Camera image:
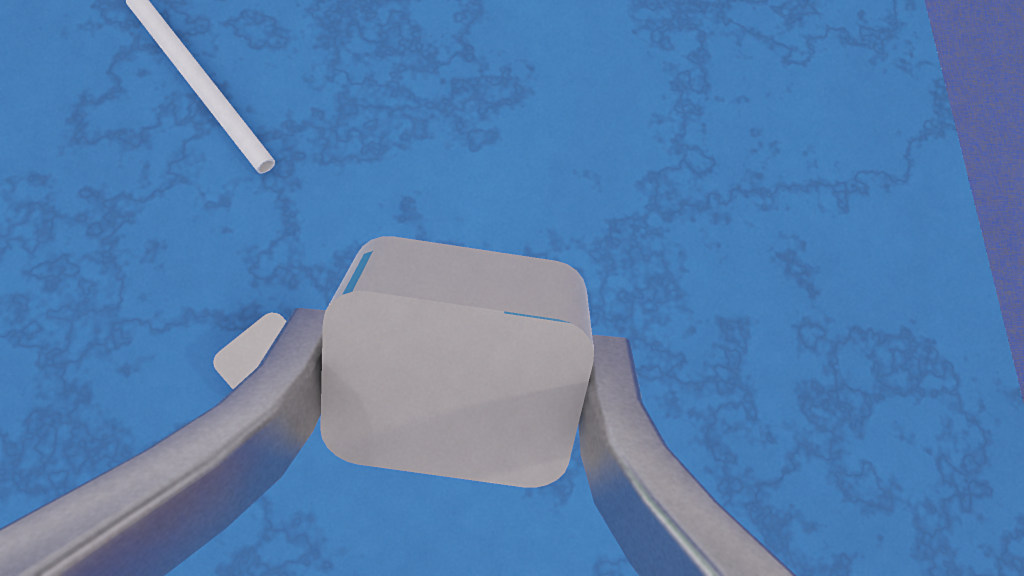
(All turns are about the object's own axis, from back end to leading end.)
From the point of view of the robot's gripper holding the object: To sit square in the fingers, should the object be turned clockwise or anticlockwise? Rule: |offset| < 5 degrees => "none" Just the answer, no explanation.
none
